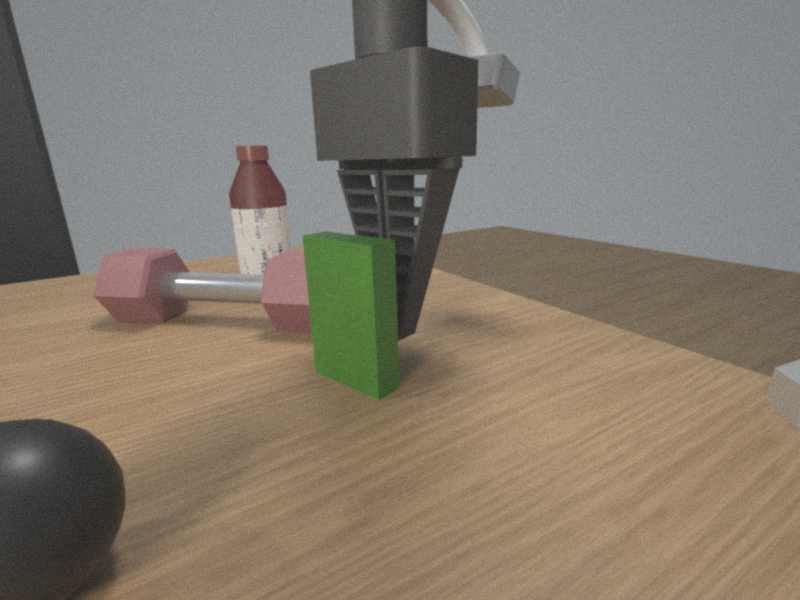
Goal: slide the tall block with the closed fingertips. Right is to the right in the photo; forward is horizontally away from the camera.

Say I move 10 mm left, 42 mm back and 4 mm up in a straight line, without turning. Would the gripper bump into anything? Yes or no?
Yes
